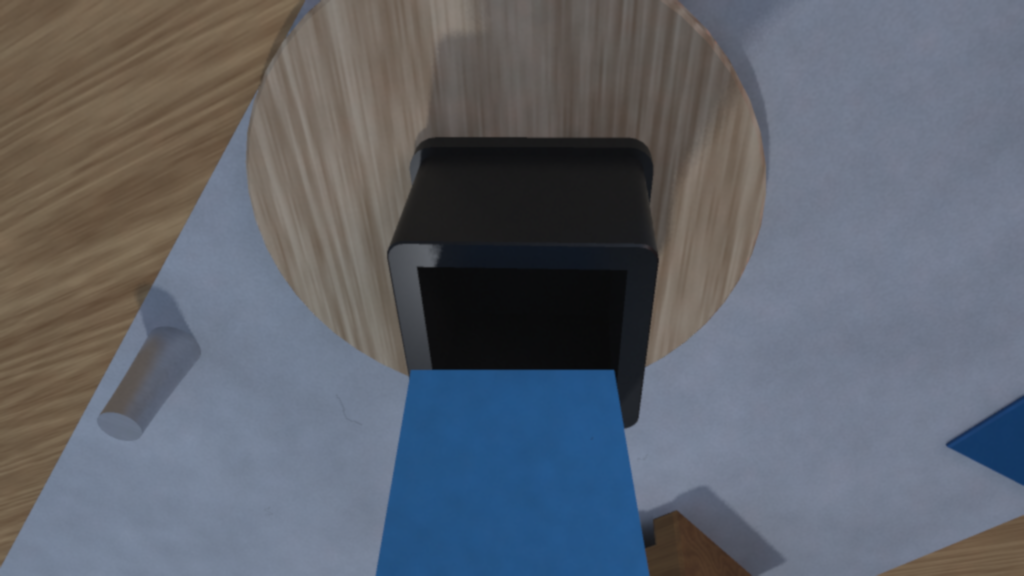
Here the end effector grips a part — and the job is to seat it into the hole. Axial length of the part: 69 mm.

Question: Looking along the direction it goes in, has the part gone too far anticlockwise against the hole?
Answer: No

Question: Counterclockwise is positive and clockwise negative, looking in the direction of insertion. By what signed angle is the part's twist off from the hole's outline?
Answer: -1.8°

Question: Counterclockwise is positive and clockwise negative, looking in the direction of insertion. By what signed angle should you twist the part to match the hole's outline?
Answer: +1.8°

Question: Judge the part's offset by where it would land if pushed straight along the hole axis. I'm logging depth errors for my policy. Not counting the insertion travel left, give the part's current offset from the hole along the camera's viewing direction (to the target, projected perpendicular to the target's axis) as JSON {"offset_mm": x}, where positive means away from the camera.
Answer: {"offset_mm": 9.4}

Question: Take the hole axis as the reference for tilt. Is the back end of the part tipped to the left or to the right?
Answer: right

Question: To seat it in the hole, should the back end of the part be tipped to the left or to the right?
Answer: left

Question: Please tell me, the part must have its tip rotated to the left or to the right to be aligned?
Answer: To the right.
